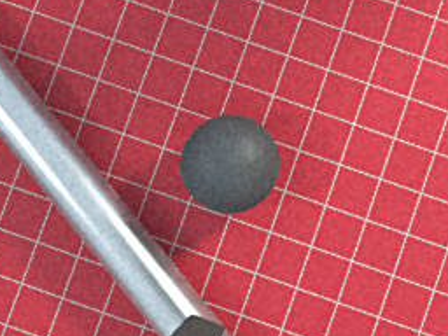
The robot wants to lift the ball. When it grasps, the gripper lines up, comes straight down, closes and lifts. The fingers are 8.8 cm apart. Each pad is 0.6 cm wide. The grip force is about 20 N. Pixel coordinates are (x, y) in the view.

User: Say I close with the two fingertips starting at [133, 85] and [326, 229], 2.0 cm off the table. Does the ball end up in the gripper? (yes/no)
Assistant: yes
